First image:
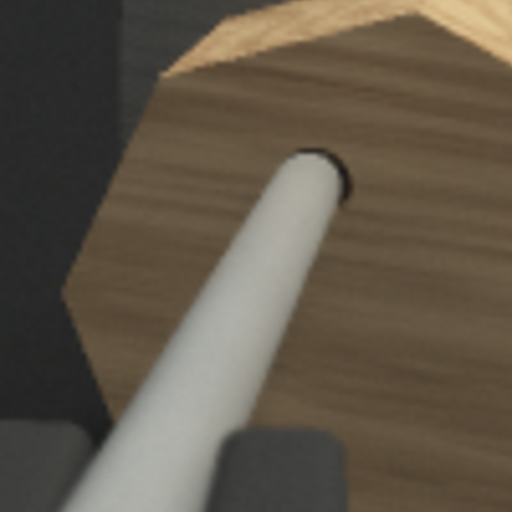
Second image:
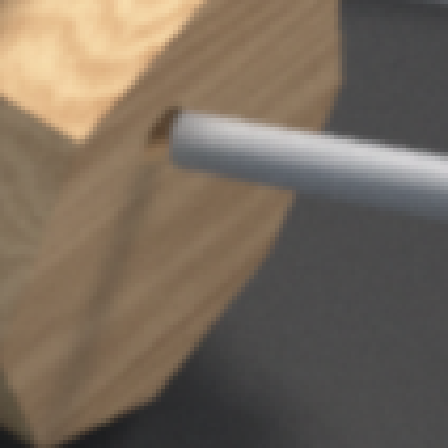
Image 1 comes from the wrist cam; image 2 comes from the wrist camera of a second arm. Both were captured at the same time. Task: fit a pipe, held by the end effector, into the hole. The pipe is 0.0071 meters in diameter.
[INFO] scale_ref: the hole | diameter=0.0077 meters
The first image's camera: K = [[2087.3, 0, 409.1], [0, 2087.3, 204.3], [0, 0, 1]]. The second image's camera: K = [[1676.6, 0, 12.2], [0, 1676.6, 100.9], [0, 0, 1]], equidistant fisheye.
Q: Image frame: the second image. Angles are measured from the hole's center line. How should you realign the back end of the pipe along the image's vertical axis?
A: Tilt it down
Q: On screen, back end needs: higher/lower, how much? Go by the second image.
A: Lower, 18°
